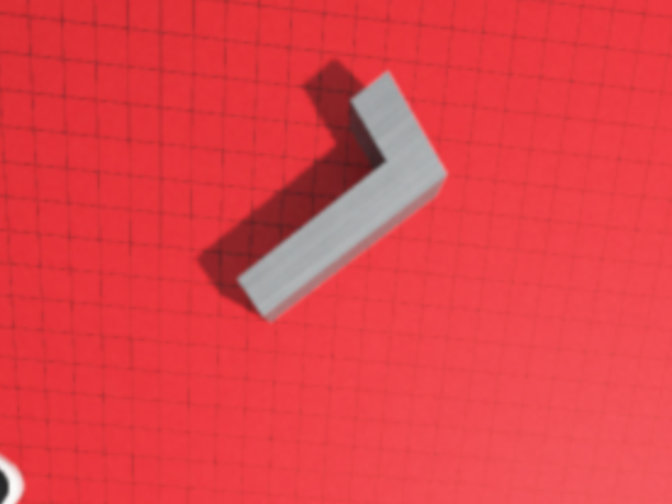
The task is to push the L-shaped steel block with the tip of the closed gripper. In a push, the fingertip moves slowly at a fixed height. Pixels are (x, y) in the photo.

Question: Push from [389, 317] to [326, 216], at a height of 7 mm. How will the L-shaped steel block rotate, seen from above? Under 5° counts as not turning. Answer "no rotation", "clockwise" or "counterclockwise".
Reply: clockwise
